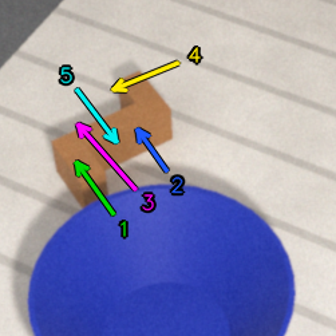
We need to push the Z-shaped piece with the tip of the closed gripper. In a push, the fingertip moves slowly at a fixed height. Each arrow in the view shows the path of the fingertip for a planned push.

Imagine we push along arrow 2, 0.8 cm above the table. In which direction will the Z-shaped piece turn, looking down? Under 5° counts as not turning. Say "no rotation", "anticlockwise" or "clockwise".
anticlockwise
